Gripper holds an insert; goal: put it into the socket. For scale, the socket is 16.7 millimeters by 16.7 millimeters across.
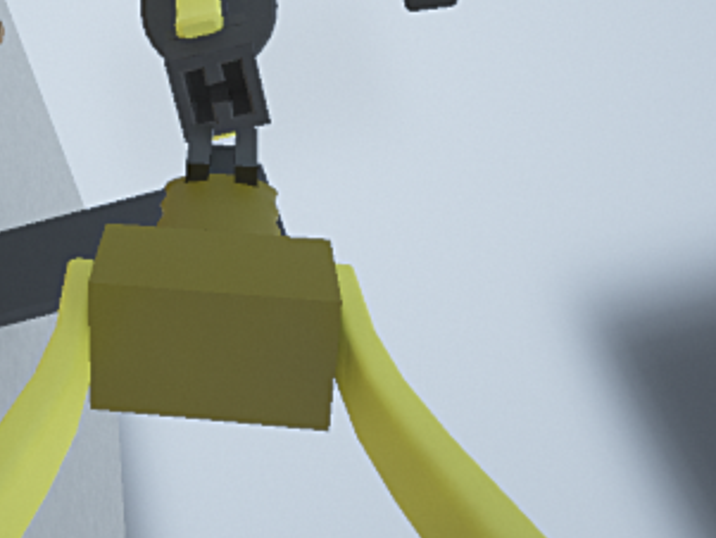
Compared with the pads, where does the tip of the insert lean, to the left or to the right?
right

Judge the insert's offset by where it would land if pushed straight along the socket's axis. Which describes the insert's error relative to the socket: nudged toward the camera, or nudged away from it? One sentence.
It's nudged away from the camera.

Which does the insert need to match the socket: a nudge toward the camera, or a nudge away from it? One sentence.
It needs a nudge toward the camera.

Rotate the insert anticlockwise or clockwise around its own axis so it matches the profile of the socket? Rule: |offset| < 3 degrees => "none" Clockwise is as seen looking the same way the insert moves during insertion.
anticlockwise

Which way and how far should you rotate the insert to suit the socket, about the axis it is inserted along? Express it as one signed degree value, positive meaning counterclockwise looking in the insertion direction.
+15°

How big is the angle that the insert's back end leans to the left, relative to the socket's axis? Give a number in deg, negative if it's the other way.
5

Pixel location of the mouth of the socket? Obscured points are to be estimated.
[218, 93]

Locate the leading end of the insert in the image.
[223, 154]

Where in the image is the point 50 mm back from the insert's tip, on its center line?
[215, 276]

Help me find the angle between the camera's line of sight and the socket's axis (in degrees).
22 degrees

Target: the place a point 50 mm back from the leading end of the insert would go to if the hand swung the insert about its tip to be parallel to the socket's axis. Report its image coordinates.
[236, 272]

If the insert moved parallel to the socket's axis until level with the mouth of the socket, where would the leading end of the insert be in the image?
[218, 109]

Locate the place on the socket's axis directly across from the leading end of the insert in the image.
[223, 137]
